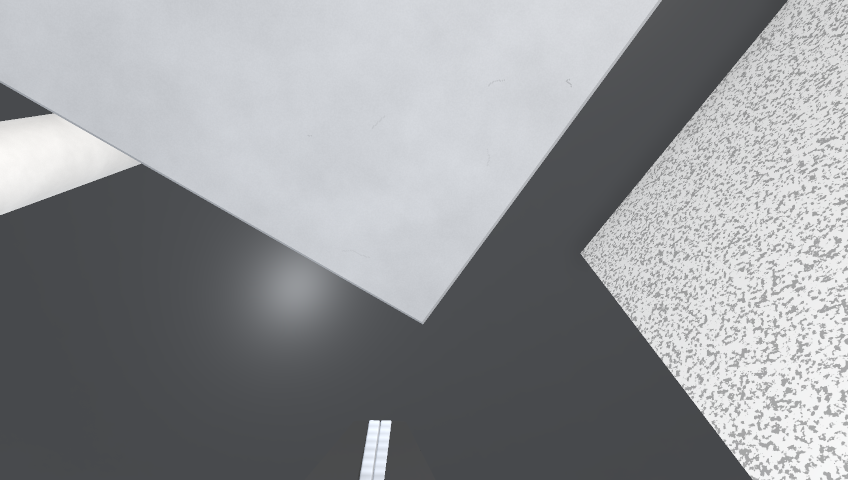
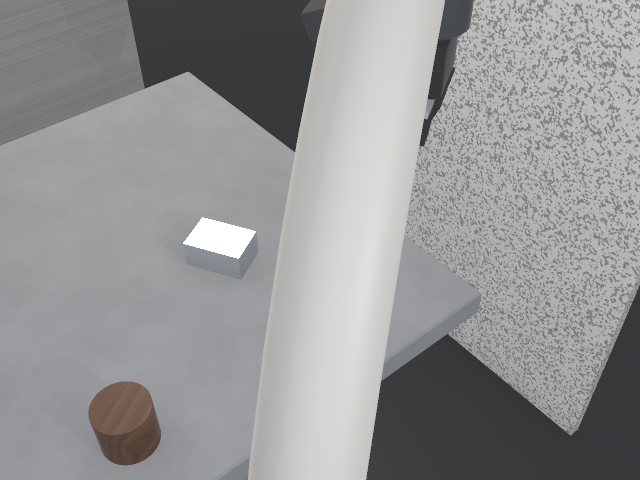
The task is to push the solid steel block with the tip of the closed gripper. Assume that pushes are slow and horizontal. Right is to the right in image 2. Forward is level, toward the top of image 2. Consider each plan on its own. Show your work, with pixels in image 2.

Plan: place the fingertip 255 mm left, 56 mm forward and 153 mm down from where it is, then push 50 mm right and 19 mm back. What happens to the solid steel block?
Center of mass: (221, 248)
Path: (154, 233) to (201, 246)
Looking along the push, its line passes 3 mm right of the center of mass.
That leaves almost no lever to turn it.
Answer: It slides along with almost no turn.

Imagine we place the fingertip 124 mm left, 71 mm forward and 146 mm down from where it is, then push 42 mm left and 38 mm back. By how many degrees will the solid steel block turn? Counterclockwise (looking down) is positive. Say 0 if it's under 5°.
Center of mass: (221, 248)
Path: (282, 217) to (237, 243)
Looking along the push, its line passes 11 mm left of the center of mass.
Pushing on the left turns it clockwise.
Answer: -28

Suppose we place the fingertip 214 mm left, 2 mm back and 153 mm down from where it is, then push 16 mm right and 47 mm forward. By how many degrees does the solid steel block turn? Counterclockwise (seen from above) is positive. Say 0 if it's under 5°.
Center of mass: (221, 248)
Path: (186, 274) to (207, 240)
Looking along the push, its line passes 18 mm left of the center of mass.
Pushing on the left turns it clockwise.
Answer: -49
